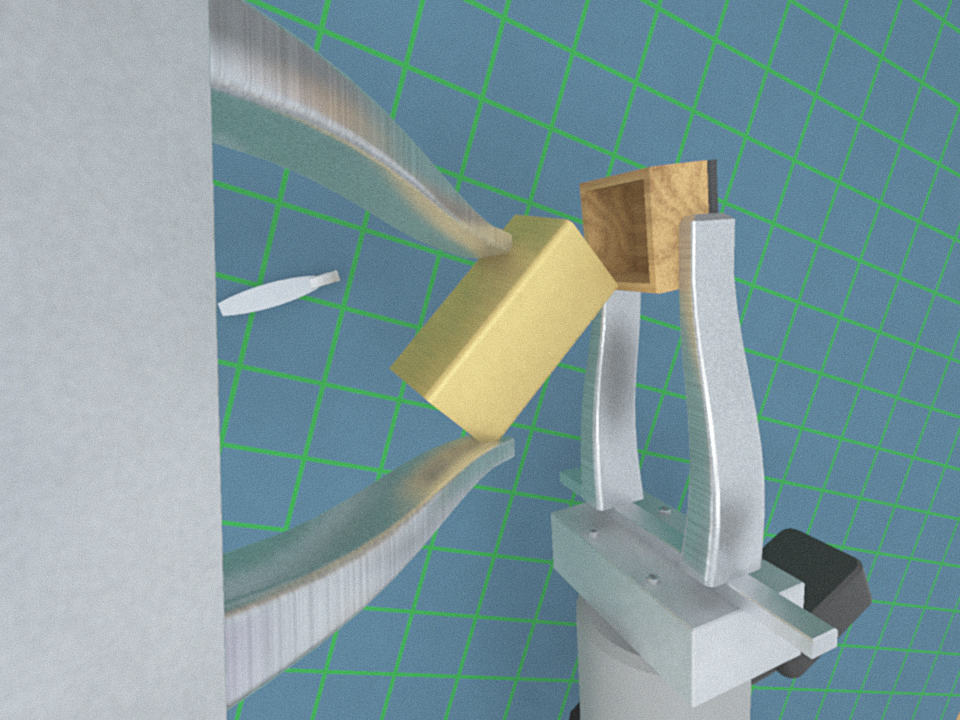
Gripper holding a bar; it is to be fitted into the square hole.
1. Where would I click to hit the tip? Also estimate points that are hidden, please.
(564, 250)
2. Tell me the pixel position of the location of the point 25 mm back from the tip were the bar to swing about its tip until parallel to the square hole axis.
(493, 262)
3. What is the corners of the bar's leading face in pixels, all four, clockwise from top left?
(512, 214), (570, 219), (620, 288), (560, 274)
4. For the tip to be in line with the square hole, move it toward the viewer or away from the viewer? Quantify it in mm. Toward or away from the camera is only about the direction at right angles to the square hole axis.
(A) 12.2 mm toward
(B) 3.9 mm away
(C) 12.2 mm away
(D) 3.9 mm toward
D
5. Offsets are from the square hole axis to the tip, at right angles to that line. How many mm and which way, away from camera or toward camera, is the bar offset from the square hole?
3.9 mm away from the camera.
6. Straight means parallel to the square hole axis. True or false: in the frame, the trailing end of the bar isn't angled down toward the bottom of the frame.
False
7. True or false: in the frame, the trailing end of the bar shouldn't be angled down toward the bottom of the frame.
True
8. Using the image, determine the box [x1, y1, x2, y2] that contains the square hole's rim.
[584, 179, 650, 283]
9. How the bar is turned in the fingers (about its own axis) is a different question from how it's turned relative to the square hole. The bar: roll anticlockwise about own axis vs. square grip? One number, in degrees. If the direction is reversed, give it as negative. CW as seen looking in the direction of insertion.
-24
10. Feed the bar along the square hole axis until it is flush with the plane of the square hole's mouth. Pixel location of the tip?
(608, 243)
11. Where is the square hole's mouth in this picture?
(615, 234)
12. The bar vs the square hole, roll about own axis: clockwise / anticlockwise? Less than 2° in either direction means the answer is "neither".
Clockwise
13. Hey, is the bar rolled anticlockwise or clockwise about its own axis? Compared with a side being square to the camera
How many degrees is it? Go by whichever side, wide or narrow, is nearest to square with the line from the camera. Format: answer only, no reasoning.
34° clockwise
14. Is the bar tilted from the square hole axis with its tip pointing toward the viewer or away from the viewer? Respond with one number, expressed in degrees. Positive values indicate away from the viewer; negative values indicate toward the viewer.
-4
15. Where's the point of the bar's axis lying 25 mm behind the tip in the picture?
(516, 310)
